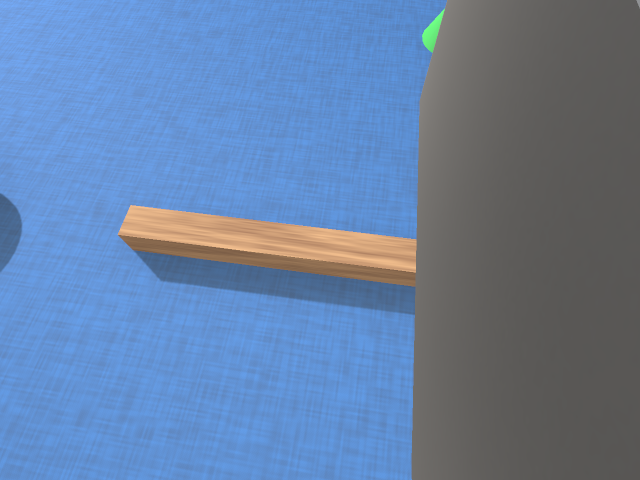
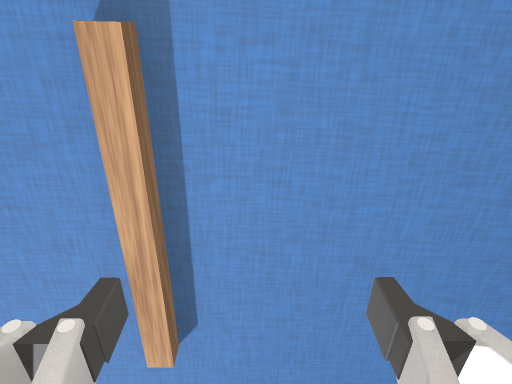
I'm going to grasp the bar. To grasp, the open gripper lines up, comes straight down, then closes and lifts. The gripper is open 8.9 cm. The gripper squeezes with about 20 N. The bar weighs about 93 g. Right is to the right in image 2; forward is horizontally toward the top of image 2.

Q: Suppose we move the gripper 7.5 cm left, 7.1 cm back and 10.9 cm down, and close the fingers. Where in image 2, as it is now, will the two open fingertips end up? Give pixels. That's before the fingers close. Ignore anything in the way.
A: (93, 257) and (210, 257)

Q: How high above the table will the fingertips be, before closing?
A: 1.2 cm

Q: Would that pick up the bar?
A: Yes.

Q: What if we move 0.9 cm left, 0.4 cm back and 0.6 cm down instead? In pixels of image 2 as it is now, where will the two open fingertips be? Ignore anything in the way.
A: (109, 293) and (340, 292)

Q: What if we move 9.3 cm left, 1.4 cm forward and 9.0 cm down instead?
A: (12, 164) and (166, 165)

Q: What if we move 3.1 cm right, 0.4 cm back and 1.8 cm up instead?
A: (206, 347) and (482, 345)

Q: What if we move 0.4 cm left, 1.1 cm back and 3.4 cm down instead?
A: (145, 259) and (334, 259)

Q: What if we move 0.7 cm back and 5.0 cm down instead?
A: (160, 231) and (335, 232)
